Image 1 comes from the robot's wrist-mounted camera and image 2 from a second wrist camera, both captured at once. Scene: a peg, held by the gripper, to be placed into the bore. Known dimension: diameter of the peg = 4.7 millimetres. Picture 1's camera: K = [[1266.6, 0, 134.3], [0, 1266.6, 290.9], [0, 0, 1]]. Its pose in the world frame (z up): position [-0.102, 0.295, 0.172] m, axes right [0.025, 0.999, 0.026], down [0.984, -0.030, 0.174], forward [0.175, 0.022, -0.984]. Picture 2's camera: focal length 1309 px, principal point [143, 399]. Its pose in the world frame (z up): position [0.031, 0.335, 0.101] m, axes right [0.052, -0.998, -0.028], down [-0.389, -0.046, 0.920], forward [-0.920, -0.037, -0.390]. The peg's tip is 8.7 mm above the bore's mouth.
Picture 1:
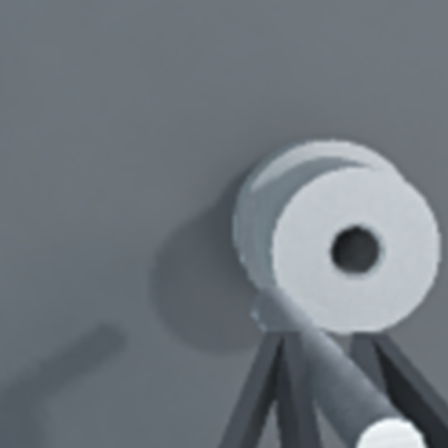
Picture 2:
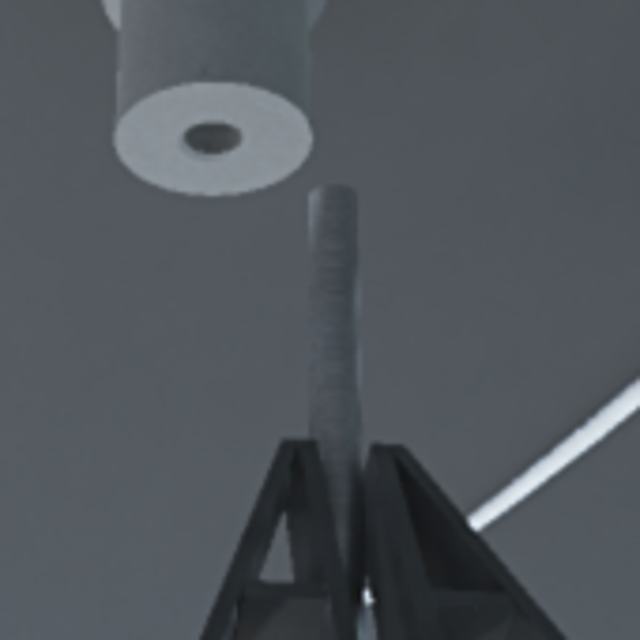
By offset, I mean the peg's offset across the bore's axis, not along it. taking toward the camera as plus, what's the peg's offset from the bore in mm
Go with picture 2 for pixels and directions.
+3.0 mm

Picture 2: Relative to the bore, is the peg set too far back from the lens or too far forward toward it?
Too far forward toward the lens, 3.0 mm.

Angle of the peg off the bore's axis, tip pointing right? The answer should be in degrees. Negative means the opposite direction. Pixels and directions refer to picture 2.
1.0
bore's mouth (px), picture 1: [355, 251]
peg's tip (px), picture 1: [272, 307]
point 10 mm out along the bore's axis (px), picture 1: [374, 264]
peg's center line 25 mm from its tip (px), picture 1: [313, 358]
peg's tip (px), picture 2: [332, 197]
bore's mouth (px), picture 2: [212, 142]
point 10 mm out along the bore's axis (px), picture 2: [212, 228]
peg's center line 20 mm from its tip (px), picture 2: [335, 390]
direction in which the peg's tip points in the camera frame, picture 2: [0.05, -0.92, 0.39]
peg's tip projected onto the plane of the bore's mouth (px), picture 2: [330, 121]
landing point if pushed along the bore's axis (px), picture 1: [262, 293]

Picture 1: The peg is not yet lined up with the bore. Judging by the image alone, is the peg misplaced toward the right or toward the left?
Toward the left
